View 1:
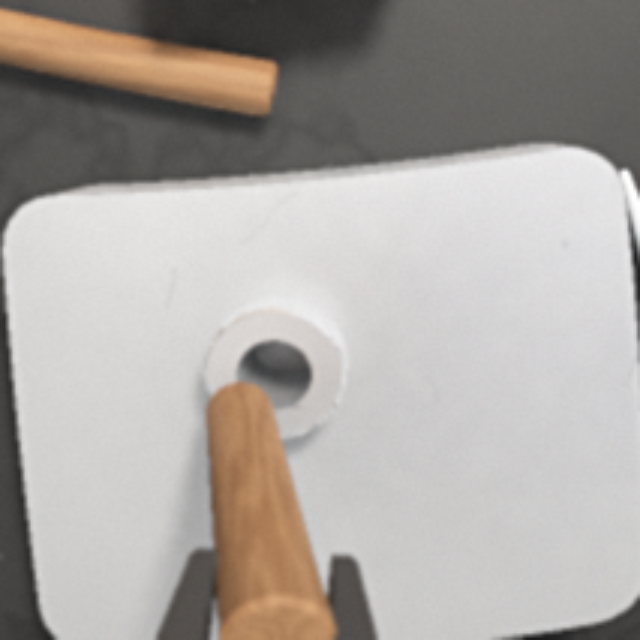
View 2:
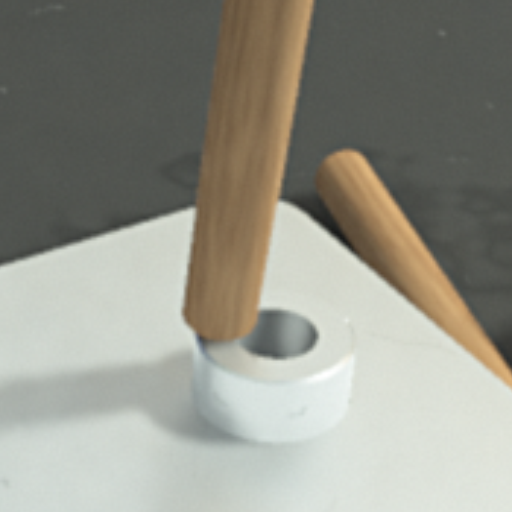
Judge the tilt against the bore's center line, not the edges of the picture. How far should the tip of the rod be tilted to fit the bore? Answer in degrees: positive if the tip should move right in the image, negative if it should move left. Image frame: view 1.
+9°
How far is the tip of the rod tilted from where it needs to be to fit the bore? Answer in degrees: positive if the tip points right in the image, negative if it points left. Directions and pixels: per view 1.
-9°
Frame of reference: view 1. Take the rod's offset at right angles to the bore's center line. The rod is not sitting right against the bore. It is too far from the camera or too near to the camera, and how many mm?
Too far from the camera, by 7 mm.
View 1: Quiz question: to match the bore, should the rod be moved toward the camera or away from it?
Toward it
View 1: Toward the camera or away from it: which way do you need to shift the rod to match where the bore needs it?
Toward
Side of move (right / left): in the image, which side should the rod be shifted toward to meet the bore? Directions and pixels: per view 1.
Right
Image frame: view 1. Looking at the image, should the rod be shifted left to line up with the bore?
No
